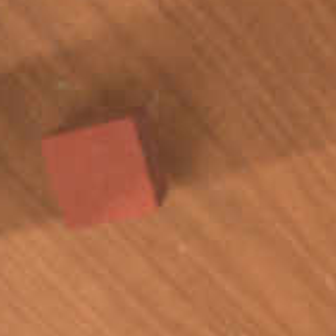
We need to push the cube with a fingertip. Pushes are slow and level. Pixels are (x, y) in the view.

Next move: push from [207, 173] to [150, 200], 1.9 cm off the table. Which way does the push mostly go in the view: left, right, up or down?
left

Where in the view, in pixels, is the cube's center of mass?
[107, 166]

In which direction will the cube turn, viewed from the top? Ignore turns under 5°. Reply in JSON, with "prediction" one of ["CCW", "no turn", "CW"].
{"prediction": "CW"}
